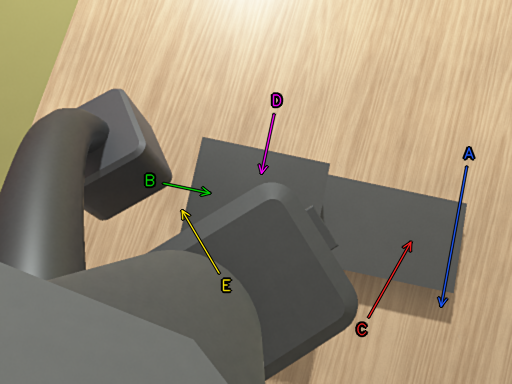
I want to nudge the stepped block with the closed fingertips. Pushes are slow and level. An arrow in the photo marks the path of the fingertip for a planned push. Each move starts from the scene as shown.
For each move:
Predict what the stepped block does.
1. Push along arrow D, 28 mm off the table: It slides, and turns counterclockwise by about 10° (seen from above).
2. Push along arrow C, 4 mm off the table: It slides, and turns counterclockwise by about 15° (seen from above).
